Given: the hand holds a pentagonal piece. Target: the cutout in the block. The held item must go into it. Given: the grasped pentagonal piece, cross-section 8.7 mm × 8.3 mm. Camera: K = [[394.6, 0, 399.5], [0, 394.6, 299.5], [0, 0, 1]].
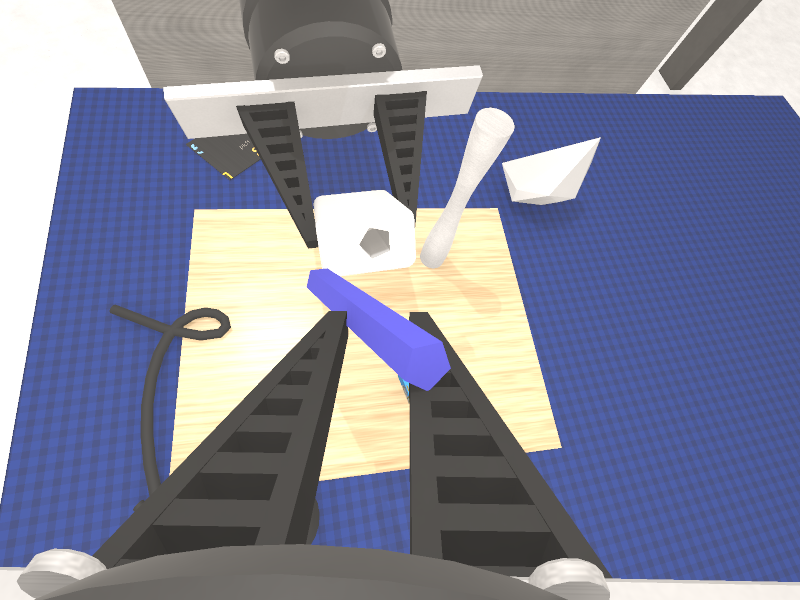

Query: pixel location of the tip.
[319, 280]
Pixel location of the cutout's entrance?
[375, 242]
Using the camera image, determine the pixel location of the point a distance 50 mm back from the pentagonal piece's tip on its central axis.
[384, 331]
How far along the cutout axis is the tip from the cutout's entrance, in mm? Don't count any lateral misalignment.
2 mm
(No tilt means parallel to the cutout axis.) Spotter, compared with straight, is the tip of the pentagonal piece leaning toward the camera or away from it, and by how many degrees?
Away from the camera, 4°
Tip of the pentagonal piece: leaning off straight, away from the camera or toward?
Away
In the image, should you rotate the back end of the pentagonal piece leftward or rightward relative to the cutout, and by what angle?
Leftward, 15°
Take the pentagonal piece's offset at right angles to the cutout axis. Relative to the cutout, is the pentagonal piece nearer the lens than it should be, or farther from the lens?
Farther
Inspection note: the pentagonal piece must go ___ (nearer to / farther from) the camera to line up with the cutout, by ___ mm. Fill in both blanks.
Nearer to, 6 mm
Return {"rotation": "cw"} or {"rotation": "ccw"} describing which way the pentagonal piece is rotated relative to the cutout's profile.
{"rotation": "ccw"}
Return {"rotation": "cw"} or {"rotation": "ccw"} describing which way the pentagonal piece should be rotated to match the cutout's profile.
{"rotation": "cw"}
